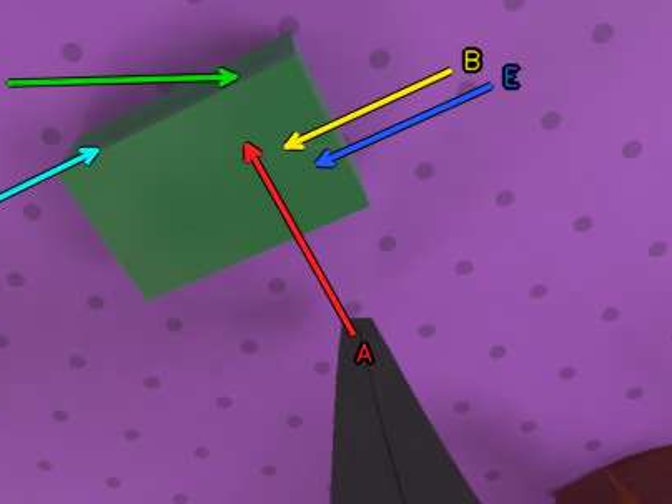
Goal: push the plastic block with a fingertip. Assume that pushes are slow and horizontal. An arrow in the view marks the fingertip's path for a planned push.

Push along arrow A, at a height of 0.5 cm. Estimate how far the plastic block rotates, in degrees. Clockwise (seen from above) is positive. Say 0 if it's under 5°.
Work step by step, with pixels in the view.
The push goes from (353, 333) to (247, 145).
In the view, it goes mostly up.
The center of mass is at (216, 170). Projected to the push's height, it's at (217, 162).
The push's line passes right of the center of mass.
Pushing up, right of the center of mass, turns it counterclockwise.
Answer: -32
